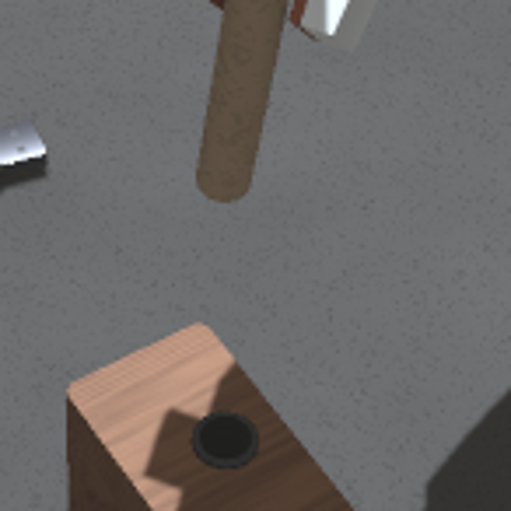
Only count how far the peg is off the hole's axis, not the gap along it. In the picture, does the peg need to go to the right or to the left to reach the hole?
It needs to go to the right.
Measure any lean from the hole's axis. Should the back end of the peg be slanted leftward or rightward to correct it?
It should be slanted leftward.
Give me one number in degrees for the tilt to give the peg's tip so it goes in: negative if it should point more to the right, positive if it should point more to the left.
-3°
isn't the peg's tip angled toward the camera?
no
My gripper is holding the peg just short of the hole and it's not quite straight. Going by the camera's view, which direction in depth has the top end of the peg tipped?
Toward the camera
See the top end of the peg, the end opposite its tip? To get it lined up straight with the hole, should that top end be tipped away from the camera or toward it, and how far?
Away from the camera, 10 degrees.
